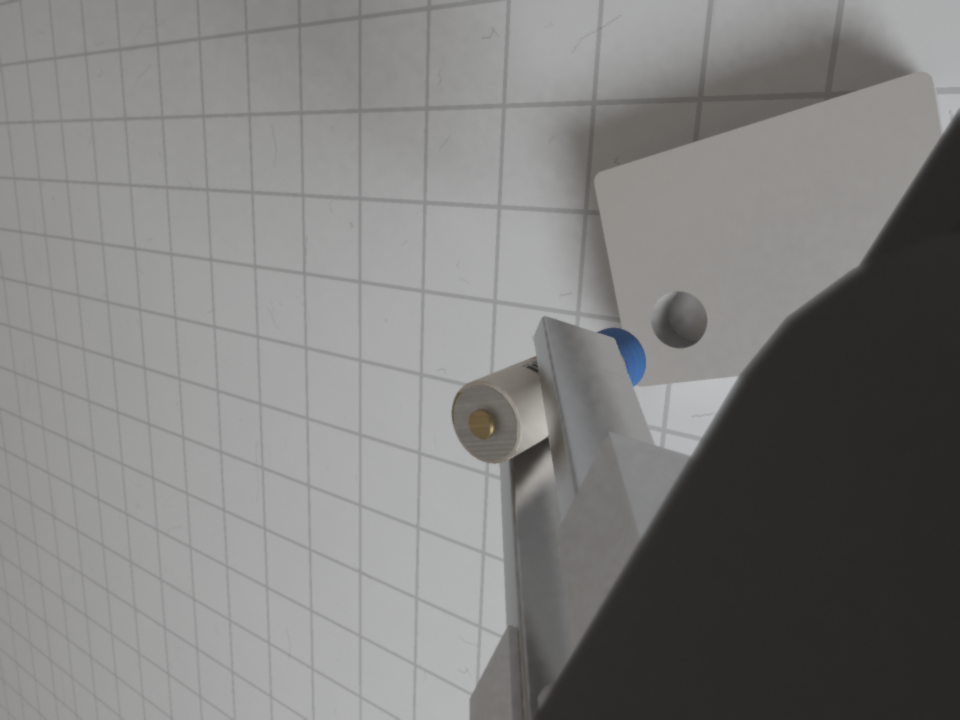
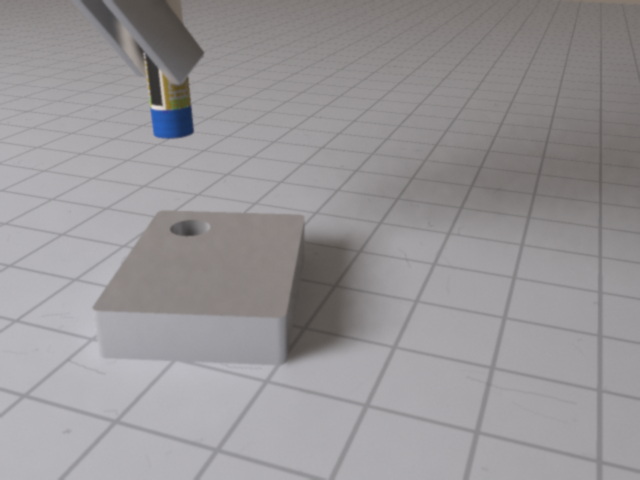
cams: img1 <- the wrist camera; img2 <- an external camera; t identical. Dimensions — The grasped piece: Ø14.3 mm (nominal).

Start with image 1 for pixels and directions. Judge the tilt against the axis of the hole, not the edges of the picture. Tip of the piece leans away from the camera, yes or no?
No
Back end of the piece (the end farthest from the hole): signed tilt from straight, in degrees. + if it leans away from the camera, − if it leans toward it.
2.1°
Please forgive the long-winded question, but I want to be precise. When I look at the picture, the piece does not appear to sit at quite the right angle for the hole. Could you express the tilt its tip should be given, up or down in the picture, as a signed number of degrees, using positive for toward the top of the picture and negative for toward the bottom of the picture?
-1.6°
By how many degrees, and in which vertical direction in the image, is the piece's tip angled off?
1.6° up
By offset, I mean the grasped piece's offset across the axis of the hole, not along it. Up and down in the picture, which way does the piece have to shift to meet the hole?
Up
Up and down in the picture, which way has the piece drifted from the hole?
Down
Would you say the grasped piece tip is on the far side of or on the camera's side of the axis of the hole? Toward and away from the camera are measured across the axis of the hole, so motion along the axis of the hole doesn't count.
Far side
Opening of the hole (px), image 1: [678, 320]
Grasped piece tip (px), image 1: [616, 359]
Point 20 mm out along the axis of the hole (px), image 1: [649, 330]
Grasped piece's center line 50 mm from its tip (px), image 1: [484, 423]
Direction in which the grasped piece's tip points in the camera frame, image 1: [0.59, -0.21, 0.78]
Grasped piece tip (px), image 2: [174, 134]
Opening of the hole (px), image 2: [190, 227]
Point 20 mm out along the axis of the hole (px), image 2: [186, 178]
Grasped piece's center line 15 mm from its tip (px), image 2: [169, 92]
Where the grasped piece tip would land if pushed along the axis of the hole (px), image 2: [181, 225]
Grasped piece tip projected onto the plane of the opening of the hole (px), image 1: [672, 335]
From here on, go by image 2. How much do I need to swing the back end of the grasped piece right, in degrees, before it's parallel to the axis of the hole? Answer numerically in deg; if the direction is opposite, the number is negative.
1.5
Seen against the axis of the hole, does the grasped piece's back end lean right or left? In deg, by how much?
Left, 1.5°
